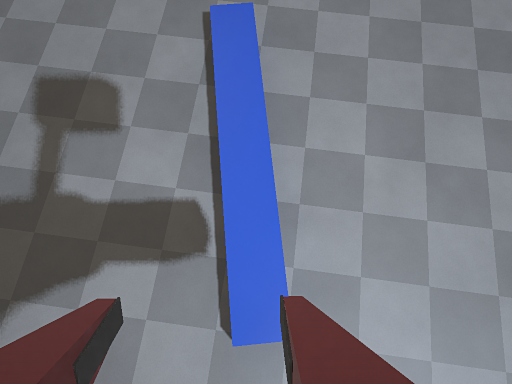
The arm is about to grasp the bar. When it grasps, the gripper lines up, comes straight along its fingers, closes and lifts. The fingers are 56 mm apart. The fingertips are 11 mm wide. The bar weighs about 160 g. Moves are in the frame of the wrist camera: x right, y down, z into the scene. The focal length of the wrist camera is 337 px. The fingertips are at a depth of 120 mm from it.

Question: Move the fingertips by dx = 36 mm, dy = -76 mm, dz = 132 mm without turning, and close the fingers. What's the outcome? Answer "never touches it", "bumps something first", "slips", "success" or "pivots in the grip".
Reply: bumps something first

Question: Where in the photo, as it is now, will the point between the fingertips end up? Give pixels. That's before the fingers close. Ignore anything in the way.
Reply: [277, 146]
